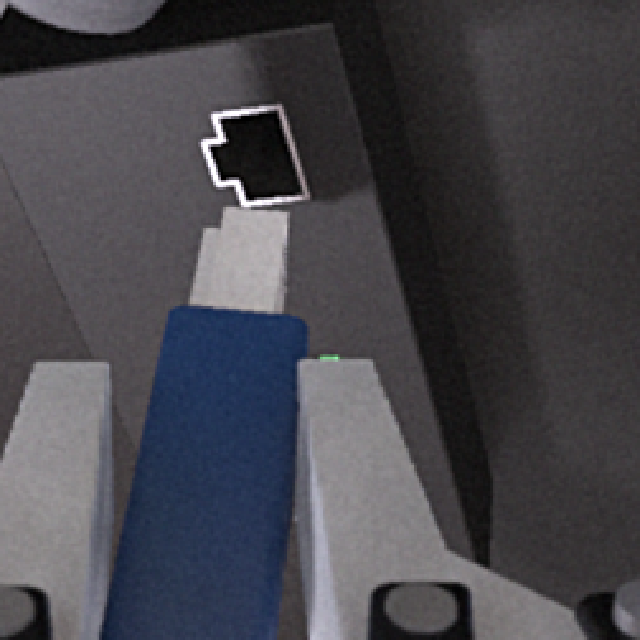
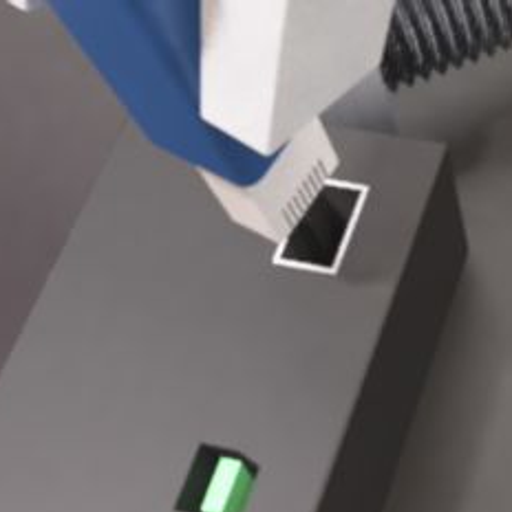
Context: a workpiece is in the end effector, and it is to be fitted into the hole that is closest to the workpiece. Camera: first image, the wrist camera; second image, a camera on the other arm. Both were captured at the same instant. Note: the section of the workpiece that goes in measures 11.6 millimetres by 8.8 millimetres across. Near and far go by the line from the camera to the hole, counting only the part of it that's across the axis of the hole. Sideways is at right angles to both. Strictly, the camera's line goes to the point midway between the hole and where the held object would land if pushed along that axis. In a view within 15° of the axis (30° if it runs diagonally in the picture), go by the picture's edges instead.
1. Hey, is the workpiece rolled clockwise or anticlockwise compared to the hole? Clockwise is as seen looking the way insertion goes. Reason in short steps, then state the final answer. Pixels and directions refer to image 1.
Across its tip, its midline runs from (215, 242) to (297, 249)
Matched to the hole, that would run from (217, 250) to (296, 241)
So it's rolled about 16° clockwise
Answer: Clockwise
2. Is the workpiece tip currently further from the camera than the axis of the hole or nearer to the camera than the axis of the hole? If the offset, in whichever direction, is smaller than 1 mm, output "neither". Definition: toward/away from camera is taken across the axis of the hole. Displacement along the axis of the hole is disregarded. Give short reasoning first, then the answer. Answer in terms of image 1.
Image 1: tip at (256, 246), hole at (261, 157)
Image 2: tip at (286, 192), hole at (321, 224)
Let g be the gap along the axis, d the offset away from image 1's camera, and s the offset to the right in image 1
s ≈ 1.8 mm
In image 1 it looks 9.4 mm out along the axis: 0.61 g + 0.79 d - 0.01 s = 9.4
In image 2 it looks 4.5 mm out along the axis: 0.63 g - 0.35 d - 0.69 s = 4.5
Solving: g = 11.0 mm, d = 3.4 mm
Answer: Further
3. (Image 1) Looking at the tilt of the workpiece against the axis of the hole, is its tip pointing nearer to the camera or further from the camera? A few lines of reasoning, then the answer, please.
If it were straight, the workpiece would be seen about 41° from end-on
It's seen about 47° from end-on
Its tail end leans 47 - 41 = 6° further from the camera, so its tip points nearer to the camera
Answer: Nearer
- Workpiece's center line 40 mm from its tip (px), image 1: (202, 573)
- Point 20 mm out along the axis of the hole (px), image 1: (231, 274)
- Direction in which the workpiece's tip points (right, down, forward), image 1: [0.14, -0.72, 0.68]
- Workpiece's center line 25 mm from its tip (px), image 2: (199, 40)
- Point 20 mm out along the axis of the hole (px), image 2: (273, 108)
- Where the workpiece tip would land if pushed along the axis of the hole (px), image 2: (312, 250)
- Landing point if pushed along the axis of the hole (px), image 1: (271, 183)
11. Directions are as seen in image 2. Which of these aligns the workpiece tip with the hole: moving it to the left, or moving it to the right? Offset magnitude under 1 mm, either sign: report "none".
Right
